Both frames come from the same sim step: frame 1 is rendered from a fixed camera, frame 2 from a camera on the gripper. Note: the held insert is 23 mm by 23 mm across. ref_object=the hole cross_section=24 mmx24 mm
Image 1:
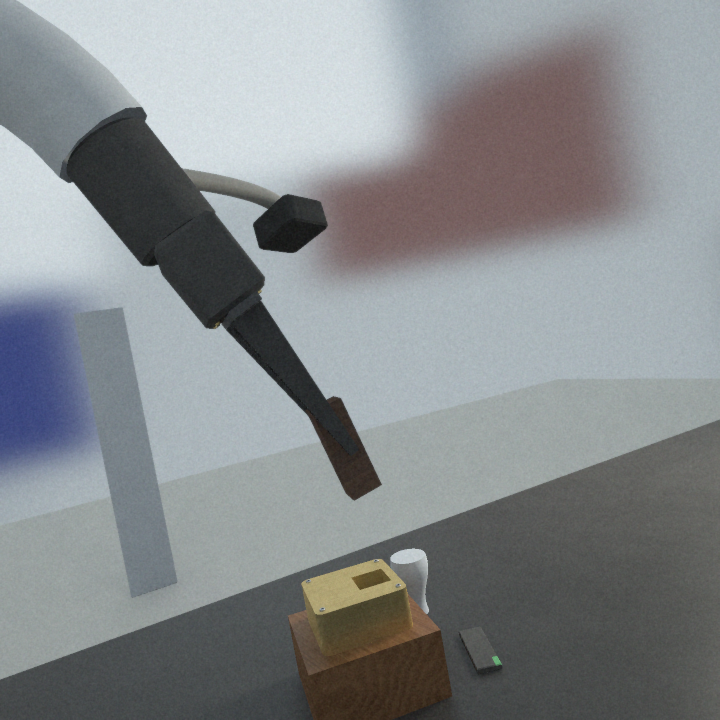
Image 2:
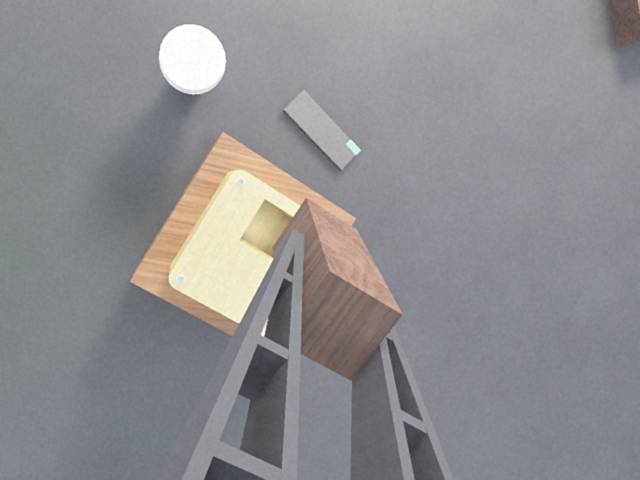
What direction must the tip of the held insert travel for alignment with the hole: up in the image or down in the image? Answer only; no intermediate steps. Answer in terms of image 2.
down

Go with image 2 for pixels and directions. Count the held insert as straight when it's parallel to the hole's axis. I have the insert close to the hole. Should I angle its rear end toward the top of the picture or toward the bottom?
Top

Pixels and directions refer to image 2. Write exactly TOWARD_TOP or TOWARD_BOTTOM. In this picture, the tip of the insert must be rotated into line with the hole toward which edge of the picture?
TOWARD_BOTTOM
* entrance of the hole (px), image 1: (370, 578)
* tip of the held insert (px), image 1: (363, 489)
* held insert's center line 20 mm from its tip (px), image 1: (352, 465)
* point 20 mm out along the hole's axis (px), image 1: (366, 552)
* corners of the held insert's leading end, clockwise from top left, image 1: (345, 493), (372, 478), (382, 484), (354, 501)
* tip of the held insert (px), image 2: (314, 238)
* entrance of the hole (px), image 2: (272, 231)
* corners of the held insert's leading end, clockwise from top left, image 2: (306, 197), (356, 229), (322, 276), (272, 247)
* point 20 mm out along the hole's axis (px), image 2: (279, 236)
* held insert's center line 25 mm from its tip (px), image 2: (321, 262)
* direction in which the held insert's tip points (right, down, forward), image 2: [-0.11, -0.33, 0.94]
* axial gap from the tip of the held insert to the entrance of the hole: 66.4 mm
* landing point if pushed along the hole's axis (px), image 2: (282, 223)
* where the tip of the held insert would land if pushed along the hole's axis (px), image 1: (379, 577)
